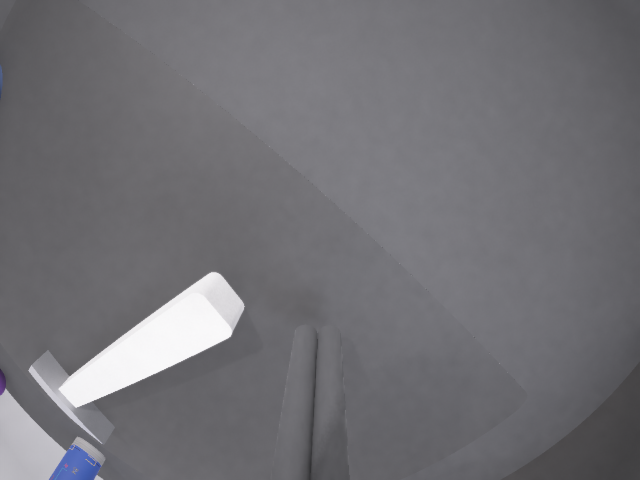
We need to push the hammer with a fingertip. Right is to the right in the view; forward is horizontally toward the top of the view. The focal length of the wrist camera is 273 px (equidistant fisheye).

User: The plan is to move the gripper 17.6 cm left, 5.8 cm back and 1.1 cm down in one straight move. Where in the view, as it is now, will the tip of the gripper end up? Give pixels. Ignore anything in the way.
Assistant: (77, 360)

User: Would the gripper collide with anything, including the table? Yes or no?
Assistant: Yes
